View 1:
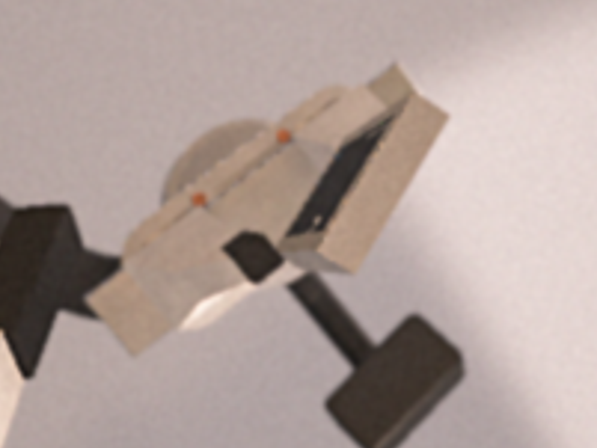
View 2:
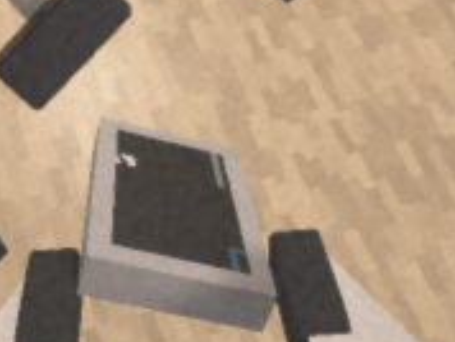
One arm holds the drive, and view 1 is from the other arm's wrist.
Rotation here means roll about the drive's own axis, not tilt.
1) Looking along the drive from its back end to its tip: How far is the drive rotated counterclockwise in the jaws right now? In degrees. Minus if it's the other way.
-20
